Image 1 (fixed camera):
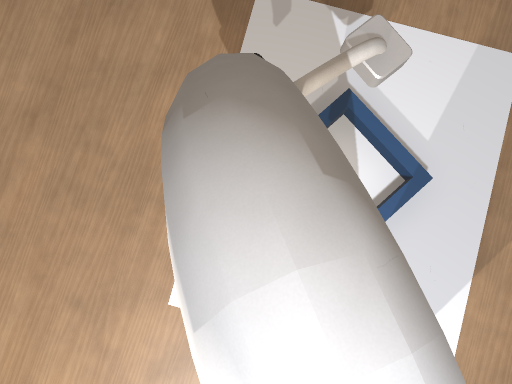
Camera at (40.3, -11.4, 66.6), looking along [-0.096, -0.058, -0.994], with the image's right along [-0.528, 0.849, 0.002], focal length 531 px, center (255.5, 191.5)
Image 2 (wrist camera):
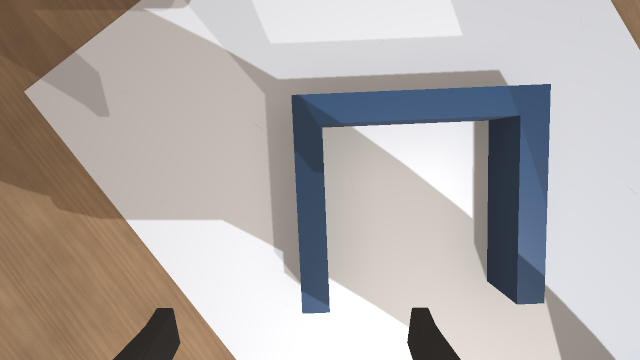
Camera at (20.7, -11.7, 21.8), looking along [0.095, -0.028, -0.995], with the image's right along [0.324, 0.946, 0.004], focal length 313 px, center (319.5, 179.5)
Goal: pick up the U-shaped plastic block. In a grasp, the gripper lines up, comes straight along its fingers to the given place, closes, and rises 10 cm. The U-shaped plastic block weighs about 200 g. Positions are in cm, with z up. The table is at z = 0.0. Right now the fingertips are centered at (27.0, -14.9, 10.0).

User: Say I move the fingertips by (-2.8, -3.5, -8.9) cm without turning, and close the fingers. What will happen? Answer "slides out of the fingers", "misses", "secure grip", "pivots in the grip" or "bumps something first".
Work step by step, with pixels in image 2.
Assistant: Open fingertips: (172, 230) and (309, 230)
Their height above the table: 1.1 cm
Way in: a finger hits the U-shaped plastic block at (317, 265).
Answer: bumps something first

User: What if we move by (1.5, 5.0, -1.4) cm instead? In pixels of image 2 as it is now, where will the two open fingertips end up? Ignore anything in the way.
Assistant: (309, 303) and (517, 302)

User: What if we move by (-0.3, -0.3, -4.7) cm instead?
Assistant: (209, 274) and (376, 274)

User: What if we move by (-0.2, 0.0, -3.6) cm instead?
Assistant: (207, 282) and (387, 281)

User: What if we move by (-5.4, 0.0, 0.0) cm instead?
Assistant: (125, 197) and (366, 197)

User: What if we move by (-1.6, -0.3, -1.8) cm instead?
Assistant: (176, 274) and (381, 273)

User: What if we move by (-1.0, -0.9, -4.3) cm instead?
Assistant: (190, 269) and (363, 269)

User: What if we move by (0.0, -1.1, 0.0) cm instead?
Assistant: (151, 334) and (382, 333)

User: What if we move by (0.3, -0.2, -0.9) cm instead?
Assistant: (184, 322) and (400, 322)
